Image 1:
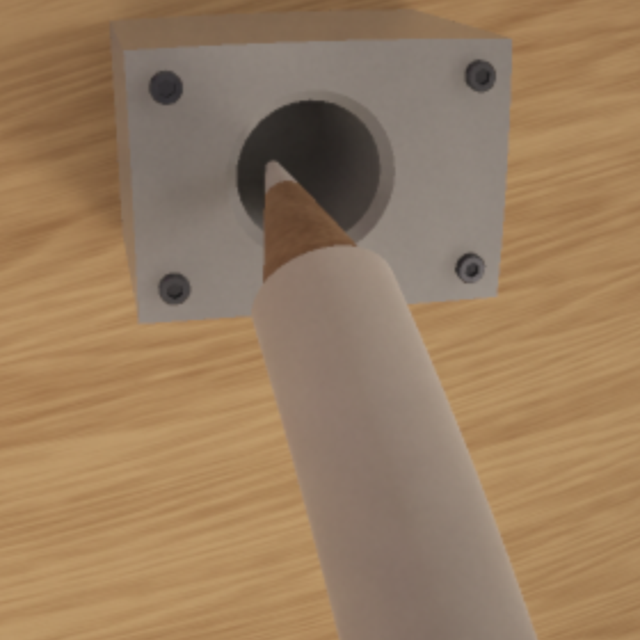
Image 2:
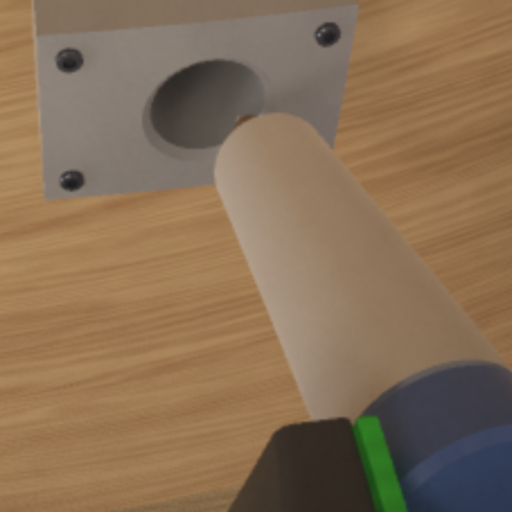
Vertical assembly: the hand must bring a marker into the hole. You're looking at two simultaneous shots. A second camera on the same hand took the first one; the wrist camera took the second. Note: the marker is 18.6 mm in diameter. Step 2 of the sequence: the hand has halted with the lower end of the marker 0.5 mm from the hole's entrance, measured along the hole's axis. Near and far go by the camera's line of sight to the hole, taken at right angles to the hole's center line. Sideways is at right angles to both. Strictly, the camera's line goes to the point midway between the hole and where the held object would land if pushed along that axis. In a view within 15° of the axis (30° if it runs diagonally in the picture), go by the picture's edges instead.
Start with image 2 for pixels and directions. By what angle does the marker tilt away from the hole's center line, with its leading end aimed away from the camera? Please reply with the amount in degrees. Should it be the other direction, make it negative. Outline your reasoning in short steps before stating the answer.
If it were straight, the marker would be seen about 44° from end-on
It's seen about 21° from end-on
Its rear end leans 44 - 21 = 23° towards the camera, so its leading end points away from the camera
Answer: 23
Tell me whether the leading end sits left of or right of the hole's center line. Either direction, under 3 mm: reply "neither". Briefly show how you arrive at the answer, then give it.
Leading end at (241, 118), hole at (209, 112)
Gap along the axis ≈ 0.5 mm
Pushed straight in, it lands at (240, 116)
Its miss has a component of 28.2 px right
Scale that way ≈ 5.35 px/mm
Offset = 28.2 / 5.35 = 5.3 mm
Answer: Right
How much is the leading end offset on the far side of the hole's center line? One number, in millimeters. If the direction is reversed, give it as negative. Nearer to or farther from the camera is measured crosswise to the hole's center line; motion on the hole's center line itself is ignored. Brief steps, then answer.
Image 2: leading end at (241, 118), hole at (209, 112)
Image 1: leading end at (272, 166), hole at (312, 177)
Let g be the gap along the axis, d the offset away from image 2's camera, and s the offset to the right in image 2
s ≈ 5.3 mm
In image 2 it looks 3.1 mm out along the axis: 0.68 g + 0.73 d - 0.02 s = 3.1
In image 1 it looks -5.1 mm out along the axis: 0.36 g - 0.85 d - 0.39 s = -5.1
Solving: g = 0.6 mm, d = 3.8 mm
Answer: 3.8
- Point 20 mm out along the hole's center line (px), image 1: (350, 218)
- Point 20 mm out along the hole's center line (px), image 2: (231, 187)
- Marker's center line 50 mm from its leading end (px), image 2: (304, 223)
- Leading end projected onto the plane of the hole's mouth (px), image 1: (271, 165)
